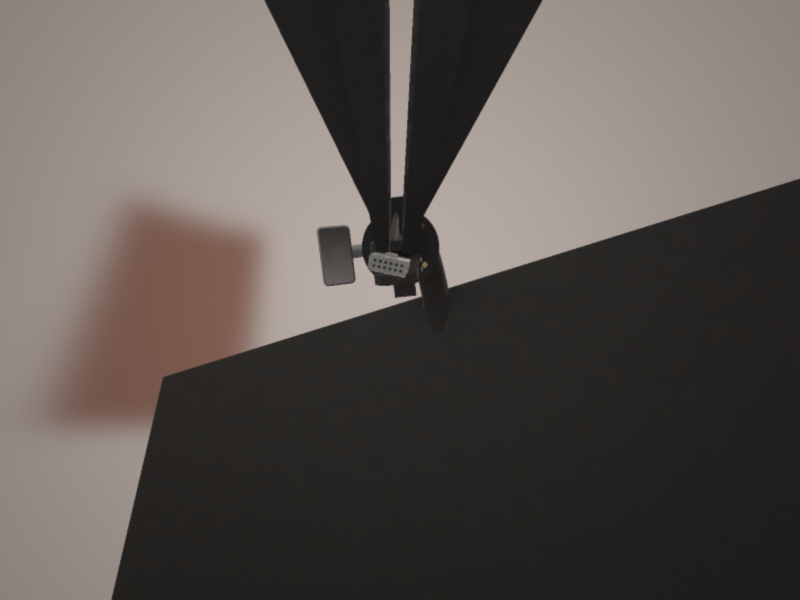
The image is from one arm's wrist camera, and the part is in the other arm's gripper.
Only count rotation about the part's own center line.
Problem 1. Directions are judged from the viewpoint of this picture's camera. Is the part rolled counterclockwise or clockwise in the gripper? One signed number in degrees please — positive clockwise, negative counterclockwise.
19
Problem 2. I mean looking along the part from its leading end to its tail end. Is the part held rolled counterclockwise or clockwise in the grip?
clockwise
